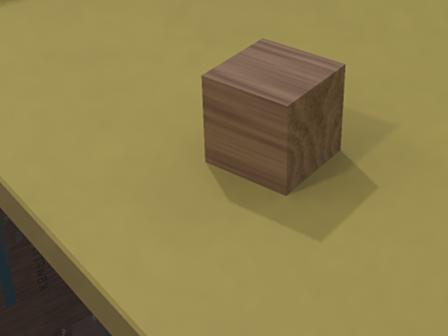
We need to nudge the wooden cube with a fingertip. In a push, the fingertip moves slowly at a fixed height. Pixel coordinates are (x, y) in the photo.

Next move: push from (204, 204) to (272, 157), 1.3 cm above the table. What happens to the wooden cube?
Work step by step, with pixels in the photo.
In the photo, it goes mostly right.
The center of mass is at (273, 114). Projected to the push's height, it's at (273, 138).
The push's line passes below the center of mass.
Pushing right, below the center of mass, turns it counterclockwise.
Answer: It slides, and turns counterclockwise by about 35° (seen from above).
